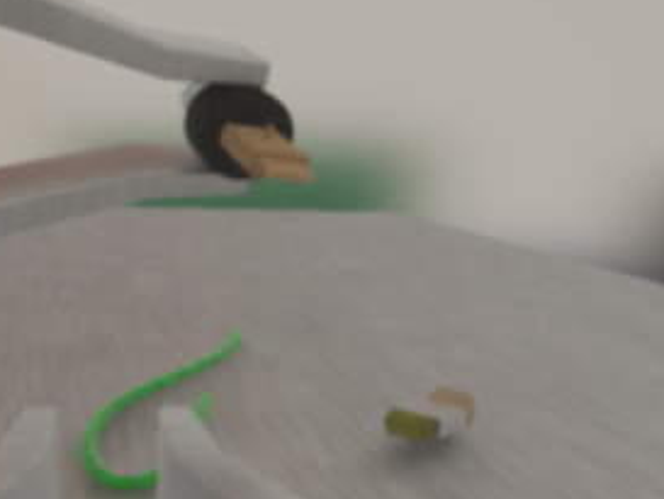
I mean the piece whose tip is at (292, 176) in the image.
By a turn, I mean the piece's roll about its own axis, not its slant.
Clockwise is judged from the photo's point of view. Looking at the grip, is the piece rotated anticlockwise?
No

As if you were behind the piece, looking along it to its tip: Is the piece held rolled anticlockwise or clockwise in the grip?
Anticlockwise
